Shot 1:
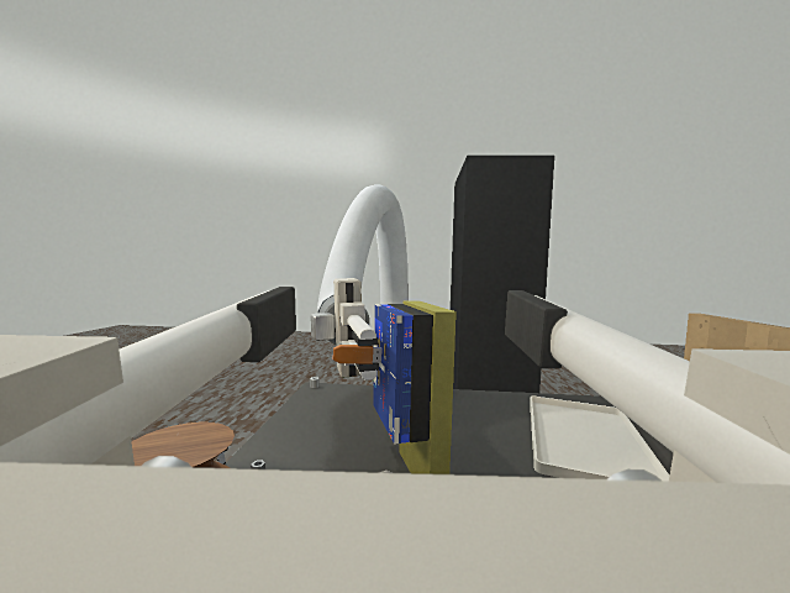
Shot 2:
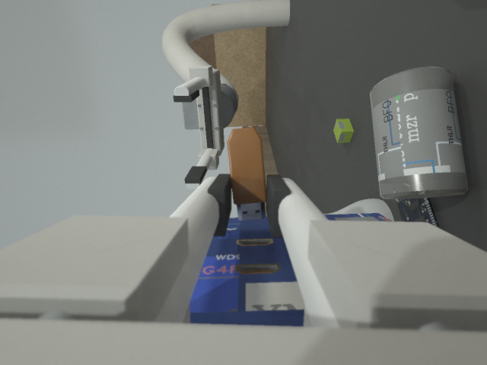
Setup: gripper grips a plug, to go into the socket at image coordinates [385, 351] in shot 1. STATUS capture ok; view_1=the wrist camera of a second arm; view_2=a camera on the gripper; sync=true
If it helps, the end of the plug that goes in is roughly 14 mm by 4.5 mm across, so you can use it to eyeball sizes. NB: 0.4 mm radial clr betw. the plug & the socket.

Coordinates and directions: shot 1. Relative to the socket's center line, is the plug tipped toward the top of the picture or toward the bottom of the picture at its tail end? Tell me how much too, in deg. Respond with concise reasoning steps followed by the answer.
Tip at (381, 354)
30 mm back along its center line: (350, 354)
If it were straight, that would be at (349, 356)
The difference has a component of 2.0 px toward the top of the picture
At about 1.09 px/mm, that's 2.0 / 1.09 = 1.8 mm
Its tail end leans asin(1.8 / 30) = 3° that way, so its tip points toward the bottom of the picture
Answer: Up, 3°

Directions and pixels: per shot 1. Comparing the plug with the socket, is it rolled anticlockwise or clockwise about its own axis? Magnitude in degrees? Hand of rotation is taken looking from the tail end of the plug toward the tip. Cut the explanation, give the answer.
Clockwise, 1°

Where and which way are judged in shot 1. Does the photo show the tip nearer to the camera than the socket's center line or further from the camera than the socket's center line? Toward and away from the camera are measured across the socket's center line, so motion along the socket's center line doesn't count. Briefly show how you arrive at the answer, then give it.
Shot 1: tip at (381, 354), socket at (385, 351)
Shot 2: tip at (252, 218), socket at (254, 242)
Let g be the gap along the axis, d the offset away from shot 1's camera, and s the offset downward in shot 1
s ≈ 2.8 mm
In shot 1 it looks 3.6 mm out along the axis: 0.97 g + 0.24 d = 3.6
In shot 2 it looks 11.6 mm out along the axis: 0.93 g - 0.36 d + 0.11 s = 11.6
Solving: g = 7.0 mm, d = -13.3 mm
Answer: Nearer
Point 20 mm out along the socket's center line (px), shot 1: (365, 352)
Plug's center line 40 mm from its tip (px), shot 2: (244, 139)
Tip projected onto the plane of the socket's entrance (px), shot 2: (252, 232)
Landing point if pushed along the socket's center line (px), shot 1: (388, 354)
